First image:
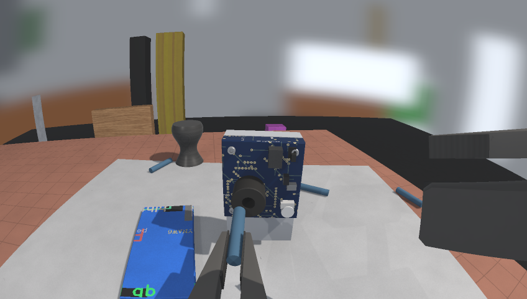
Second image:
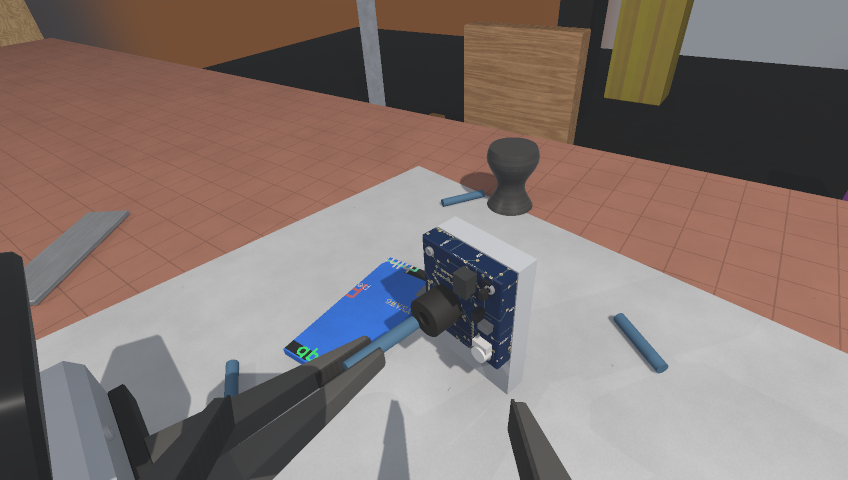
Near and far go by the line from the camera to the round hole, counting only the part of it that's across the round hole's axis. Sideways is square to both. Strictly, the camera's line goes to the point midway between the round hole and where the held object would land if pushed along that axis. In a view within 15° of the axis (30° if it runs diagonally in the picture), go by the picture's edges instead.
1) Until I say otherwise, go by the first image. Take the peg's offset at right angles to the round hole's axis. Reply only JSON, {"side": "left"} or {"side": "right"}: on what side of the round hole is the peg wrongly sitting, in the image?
{"side": "left"}
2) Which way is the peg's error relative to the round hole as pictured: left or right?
Left
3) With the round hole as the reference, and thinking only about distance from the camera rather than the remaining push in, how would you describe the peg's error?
Further from the camera than the target
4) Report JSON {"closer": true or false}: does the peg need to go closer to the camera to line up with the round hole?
{"closer": true}
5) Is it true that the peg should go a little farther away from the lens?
No
